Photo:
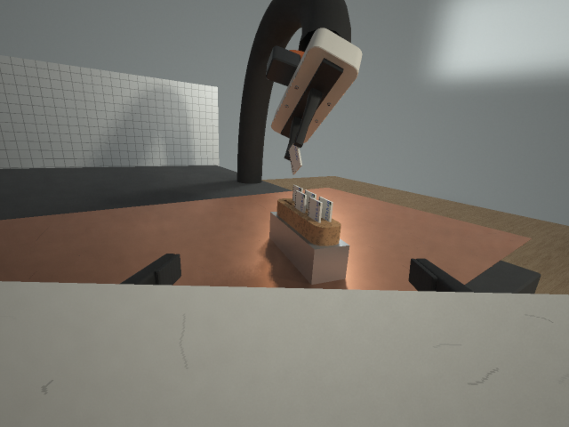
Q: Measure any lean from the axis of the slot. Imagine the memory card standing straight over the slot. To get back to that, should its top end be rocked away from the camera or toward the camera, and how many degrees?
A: Toward the camera, 31.2 degrees.
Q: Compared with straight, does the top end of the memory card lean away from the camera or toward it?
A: away
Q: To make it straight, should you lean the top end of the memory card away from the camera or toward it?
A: toward
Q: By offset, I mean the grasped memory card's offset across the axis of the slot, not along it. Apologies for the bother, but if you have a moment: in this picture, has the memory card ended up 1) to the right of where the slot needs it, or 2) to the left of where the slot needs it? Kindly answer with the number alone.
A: 1
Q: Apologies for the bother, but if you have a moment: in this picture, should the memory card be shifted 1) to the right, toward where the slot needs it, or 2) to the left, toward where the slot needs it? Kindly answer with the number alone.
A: 2
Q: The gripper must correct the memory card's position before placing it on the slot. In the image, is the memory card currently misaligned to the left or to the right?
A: To the right
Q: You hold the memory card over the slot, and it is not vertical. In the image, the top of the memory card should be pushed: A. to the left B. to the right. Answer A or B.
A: B
